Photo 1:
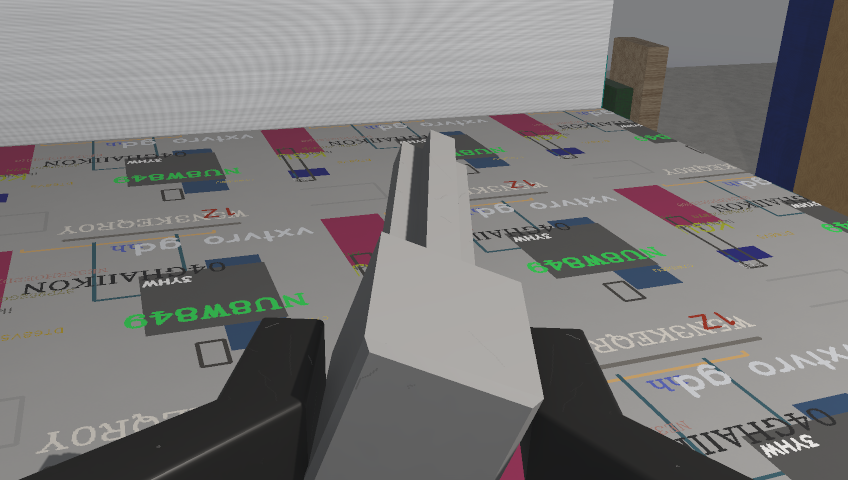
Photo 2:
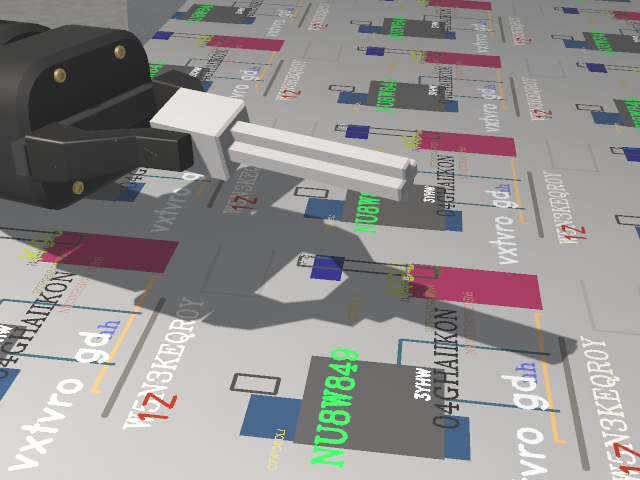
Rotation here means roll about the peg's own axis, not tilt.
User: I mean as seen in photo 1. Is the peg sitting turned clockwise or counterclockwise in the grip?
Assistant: clockwise
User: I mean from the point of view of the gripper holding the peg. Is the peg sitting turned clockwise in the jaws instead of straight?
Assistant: yes
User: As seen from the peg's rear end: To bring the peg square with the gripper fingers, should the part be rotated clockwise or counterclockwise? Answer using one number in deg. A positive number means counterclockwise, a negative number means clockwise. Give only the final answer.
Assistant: 20
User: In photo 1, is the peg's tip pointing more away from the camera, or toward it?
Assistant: away
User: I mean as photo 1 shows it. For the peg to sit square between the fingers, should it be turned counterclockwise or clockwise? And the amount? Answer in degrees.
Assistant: counterclockwise, 20°
